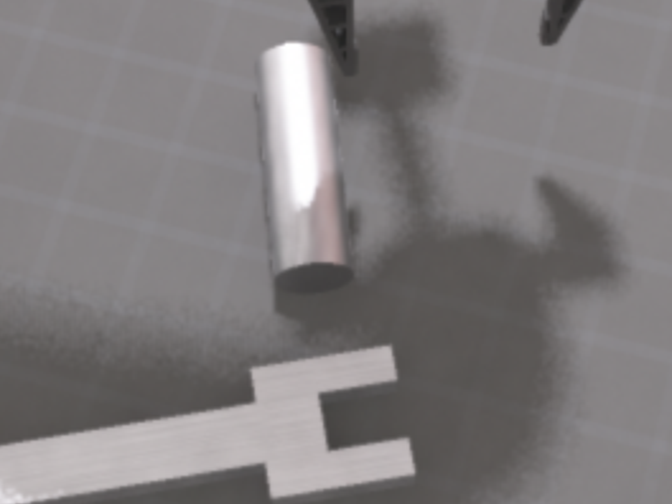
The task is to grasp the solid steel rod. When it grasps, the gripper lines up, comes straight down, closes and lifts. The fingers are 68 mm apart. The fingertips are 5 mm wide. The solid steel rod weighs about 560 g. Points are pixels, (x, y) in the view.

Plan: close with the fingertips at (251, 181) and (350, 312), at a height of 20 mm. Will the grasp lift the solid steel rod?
No.
